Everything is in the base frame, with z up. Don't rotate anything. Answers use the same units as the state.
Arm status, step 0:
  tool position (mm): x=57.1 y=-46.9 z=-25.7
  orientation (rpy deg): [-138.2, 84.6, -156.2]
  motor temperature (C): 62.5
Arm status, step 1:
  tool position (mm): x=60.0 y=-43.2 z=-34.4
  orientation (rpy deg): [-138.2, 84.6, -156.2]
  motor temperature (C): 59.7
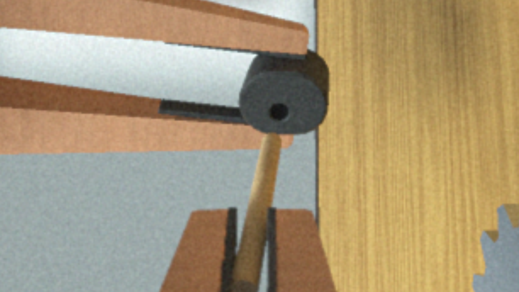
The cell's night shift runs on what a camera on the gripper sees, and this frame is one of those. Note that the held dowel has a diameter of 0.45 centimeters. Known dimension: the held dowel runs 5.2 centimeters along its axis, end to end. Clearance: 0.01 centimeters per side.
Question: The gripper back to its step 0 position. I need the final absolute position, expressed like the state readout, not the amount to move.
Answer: x=57.1 y=-46.9 z=-25.7
